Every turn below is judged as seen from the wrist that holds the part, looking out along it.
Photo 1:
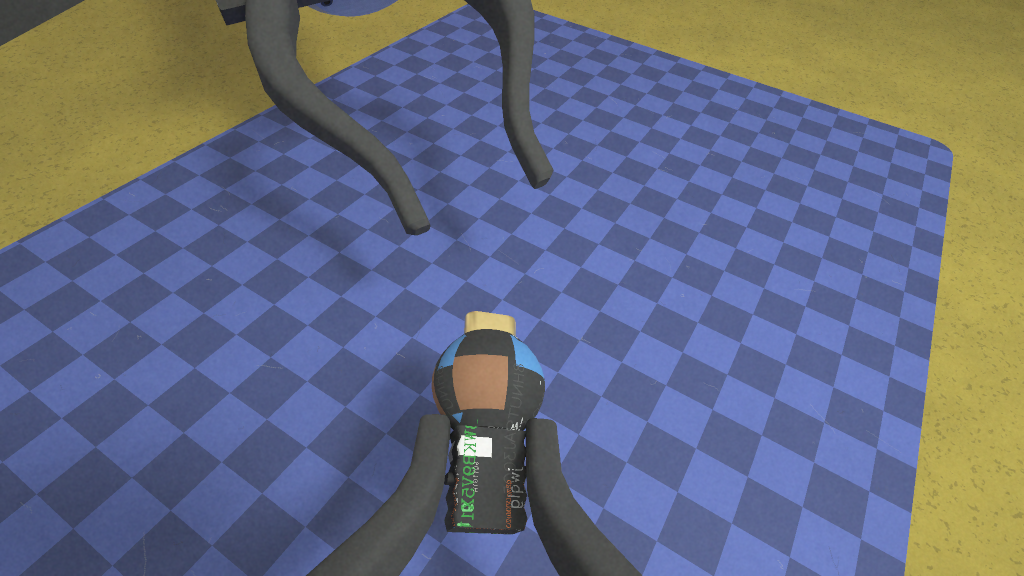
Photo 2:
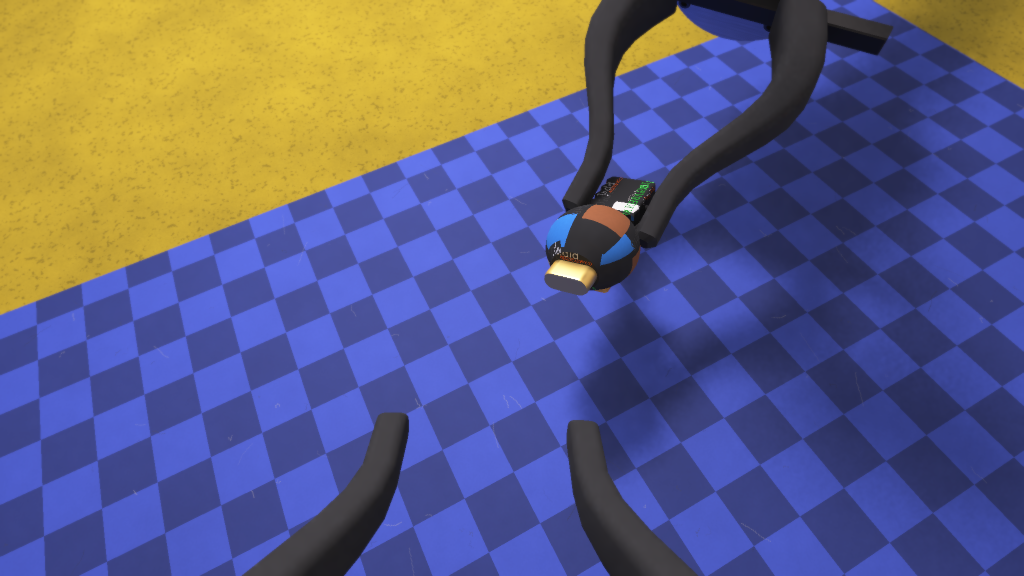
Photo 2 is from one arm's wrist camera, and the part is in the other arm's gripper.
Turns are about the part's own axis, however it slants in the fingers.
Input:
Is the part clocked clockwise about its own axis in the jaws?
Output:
yes
